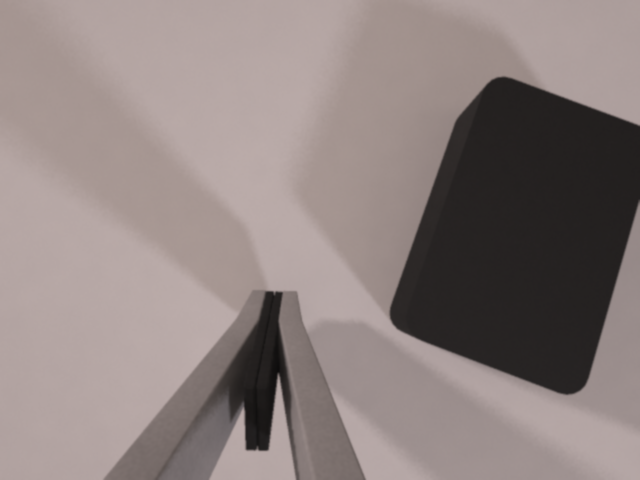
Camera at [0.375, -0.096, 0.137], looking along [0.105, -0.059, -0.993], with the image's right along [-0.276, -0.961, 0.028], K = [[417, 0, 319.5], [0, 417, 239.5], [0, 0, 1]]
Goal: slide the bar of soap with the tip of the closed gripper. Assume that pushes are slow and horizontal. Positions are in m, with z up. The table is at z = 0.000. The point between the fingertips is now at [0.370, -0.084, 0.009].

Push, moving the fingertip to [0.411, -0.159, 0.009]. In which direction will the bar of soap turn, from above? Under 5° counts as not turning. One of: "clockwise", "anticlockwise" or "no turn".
clockwise

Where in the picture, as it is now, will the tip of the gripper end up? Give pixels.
[465, 128]
